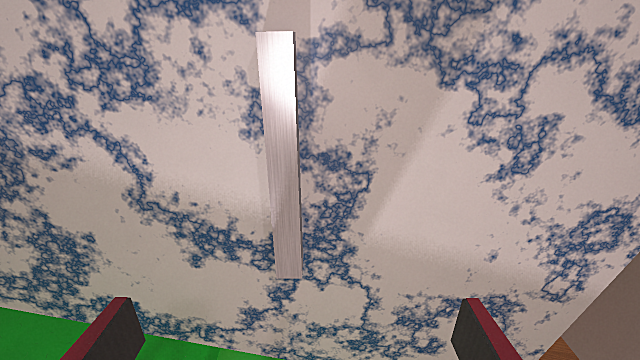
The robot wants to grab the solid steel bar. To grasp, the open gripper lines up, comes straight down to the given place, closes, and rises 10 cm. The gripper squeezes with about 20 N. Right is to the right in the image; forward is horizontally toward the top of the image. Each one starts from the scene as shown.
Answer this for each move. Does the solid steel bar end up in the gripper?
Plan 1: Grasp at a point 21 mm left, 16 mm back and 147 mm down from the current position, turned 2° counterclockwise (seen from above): Yes
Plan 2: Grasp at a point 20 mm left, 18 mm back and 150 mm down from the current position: Yes
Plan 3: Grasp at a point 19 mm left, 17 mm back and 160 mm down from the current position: Yes
